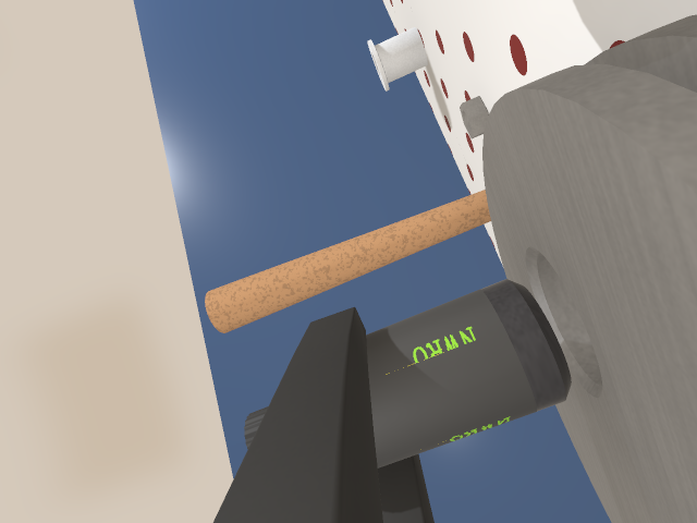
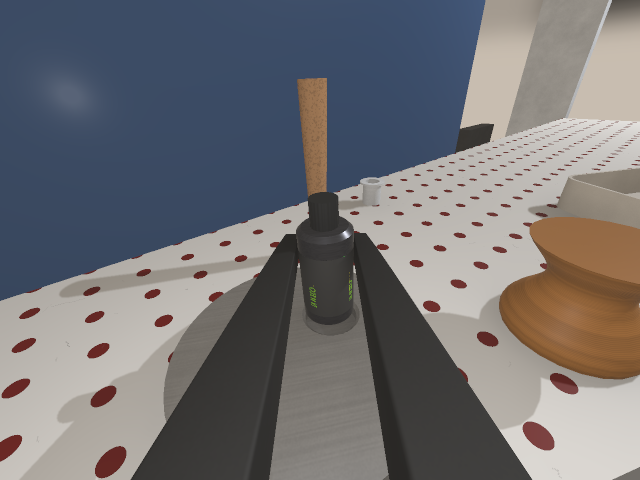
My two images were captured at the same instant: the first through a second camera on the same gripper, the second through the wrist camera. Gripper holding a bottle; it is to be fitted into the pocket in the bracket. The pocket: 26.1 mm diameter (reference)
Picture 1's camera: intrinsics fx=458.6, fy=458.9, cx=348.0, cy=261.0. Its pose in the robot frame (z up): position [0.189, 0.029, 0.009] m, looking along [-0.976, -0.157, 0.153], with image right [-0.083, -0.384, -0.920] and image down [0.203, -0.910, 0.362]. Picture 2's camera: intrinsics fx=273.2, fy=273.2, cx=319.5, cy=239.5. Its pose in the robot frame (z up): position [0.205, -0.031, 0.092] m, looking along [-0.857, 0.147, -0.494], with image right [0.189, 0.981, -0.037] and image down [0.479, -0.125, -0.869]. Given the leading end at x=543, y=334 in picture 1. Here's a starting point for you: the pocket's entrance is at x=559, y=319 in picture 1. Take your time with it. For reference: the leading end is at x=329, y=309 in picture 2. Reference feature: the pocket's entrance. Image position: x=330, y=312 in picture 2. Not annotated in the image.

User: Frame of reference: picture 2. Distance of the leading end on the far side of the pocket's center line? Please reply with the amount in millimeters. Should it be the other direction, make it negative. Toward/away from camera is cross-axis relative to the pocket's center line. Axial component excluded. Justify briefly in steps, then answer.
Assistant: Picture 2: leading end at x=329, y=309, pocket at x=330, y=312
Picture 1: leading end at x=543, y=334, pocket at x=559, y=319
Let g be the gap along the axis, d the offset away from picture 2's camera, and s the offset to the right in picture 2
s ≈ -0.7 mm
In picture 2 it looks 1.7 mm out along the axis: 0.71 g + 0.7 d = 1.7
In picture 1 it looks 3.7 mm out along the axis: 0.98 g + 0.16 d - 0.12 s = 3.7
Solving: g = 3.9 mm, d = -1.6 mm
=> -1.6

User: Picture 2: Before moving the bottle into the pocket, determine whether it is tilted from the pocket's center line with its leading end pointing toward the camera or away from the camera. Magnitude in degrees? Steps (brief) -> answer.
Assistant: If it were straight, the bottle would be seen about 46° from end-on
It's seen about 45° from end-on
Its tail end leans 46 - 45 = 1° toward the camera, so its leading end points away from the camera
=> Away, 1 deg

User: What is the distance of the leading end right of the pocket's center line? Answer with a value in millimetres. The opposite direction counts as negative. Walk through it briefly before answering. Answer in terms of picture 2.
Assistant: Leading end at x=329, y=309, pocket at x=330, y=312
Gap along the axis ≈ 3.9 mm
Pushed straight in, it lands at x=329, y=314
Its miss has a component of 1.4 px left
Scale that way ≈ 1.96 px/mm
Offset = 1.4 / 1.96 = 0.7 mm
=> -0.7

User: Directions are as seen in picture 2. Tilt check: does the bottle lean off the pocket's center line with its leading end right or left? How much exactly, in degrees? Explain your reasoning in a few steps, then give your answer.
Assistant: Leading end at x=329, y=309
50 mm back along its center line: x=324, y=219
If it were straight, that would be at x=326, y=218
The difference has a component of 2.6 px left
At about 2.45 px/mm, that's 2.6 / 2.45 = 1.1 mm
Its tail end leans asin(1.1 / 50) = 1° that way, so its leading end points right
=> Right, 1 deg
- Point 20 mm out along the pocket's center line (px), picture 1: x=457, y=355
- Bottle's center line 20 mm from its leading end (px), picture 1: x=442, y=372
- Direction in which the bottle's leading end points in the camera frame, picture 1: [0.91, -0.39, -0.14]
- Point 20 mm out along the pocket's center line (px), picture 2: x=330, y=281
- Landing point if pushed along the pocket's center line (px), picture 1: x=564, y=327
